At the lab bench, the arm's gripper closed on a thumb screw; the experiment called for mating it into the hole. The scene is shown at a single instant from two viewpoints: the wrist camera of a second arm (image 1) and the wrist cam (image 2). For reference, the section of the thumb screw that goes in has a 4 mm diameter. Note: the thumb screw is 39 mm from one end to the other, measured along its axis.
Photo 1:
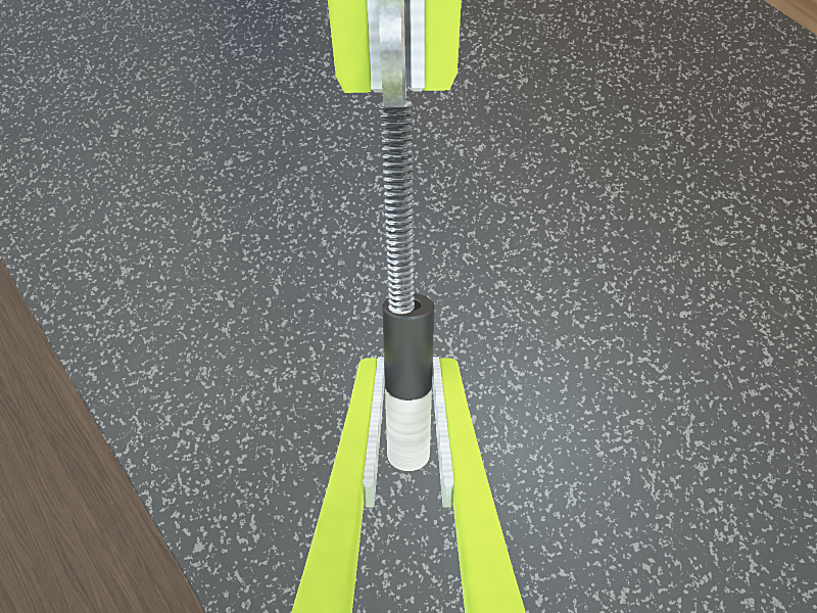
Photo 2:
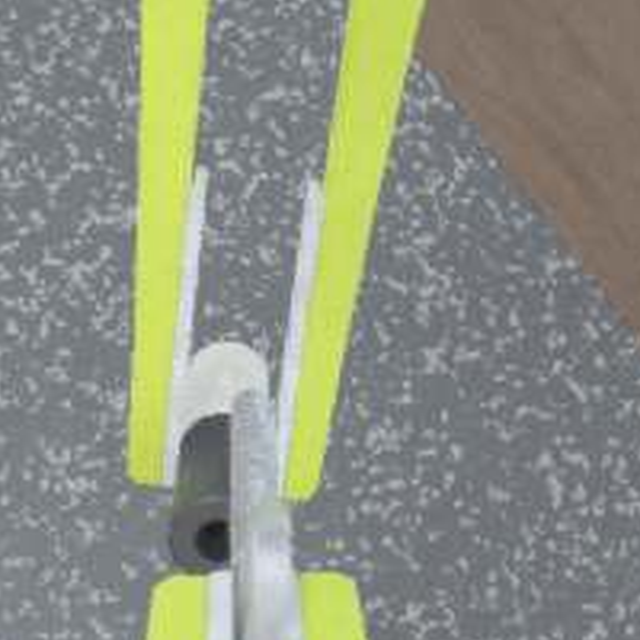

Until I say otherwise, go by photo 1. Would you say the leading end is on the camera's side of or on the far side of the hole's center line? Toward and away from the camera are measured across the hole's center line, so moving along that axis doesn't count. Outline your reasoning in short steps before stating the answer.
Photo 1: leading end at [401, 308], hole at [408, 304]
Photo 2: leading end at [252, 407], hole at [219, 543]
Let g be the gap along the axis, d the offset away from photo 1's camera, and s the offset to the right in photo 1
s ≈ -1.2 mm
In photo 1 it looks -0.6 mm out along the axis: 0.87 g + 0.49 d = -0.6
In photo 2 it looks -12.3 mm out along the axis: 0.5 g + 0.87 d - 0.05 s = -12.3
Solving: g = 10.8 mm, d = -20.4 mm
Final answer: camera's side

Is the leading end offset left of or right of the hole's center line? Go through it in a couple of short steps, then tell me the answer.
Leading end at [401, 308], hole at [408, 304]
Gap along the axis ≈ 10.9 mm
Pushed straight in, it lands at [401, 366]
Its miss has a component of 6.7 px left
Scale that way ≈ 5.49 px/mm
Offset = 6.7 / 5.49 = 1.2 mm
Final answer: left
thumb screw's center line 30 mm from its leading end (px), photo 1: [395, 85]
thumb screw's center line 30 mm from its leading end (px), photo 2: [257, 584]
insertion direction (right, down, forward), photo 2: [0.02, -0.42, 0.91]
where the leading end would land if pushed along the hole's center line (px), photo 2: [252, 360]

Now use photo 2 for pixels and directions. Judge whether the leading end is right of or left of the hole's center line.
right
